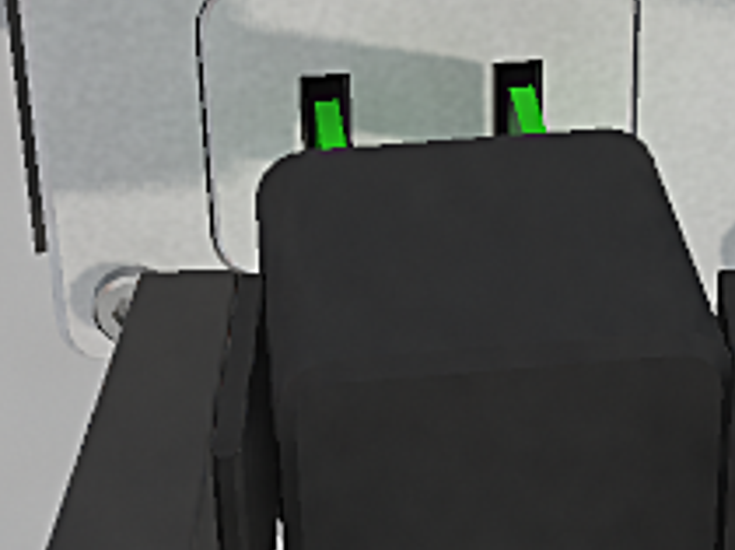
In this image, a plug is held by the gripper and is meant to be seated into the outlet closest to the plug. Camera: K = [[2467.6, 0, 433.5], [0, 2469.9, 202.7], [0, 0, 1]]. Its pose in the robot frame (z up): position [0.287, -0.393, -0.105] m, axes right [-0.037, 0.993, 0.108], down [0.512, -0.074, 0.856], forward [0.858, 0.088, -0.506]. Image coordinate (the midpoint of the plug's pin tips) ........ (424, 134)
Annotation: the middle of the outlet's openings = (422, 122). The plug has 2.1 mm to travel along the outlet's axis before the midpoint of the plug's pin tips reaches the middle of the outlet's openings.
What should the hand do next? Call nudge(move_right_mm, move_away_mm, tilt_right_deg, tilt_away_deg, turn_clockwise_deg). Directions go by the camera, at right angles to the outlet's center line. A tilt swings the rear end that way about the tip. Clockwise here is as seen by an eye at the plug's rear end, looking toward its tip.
nudge(0.0, 0.3, 0, 0, 0)

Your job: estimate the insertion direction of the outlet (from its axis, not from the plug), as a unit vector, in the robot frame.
[0.48, 0.00, -0.88]

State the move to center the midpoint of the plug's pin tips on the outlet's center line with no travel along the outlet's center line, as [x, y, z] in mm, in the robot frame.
[0.3, 0.1, 0.2]

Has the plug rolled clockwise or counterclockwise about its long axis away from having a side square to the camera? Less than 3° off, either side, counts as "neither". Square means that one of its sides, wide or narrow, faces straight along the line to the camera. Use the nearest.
Clockwise

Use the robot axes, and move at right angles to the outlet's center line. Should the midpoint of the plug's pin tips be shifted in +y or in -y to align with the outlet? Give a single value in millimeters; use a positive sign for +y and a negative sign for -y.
0

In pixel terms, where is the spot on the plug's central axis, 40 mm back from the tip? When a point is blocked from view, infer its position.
(510, 506)

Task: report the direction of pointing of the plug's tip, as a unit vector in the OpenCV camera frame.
[-0.11, -0.50, 0.86]

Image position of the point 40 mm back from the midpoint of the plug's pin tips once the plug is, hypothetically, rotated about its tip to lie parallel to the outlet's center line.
(509, 506)

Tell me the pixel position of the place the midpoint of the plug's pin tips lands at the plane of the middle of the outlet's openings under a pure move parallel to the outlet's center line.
(420, 118)

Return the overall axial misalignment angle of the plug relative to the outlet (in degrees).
0°
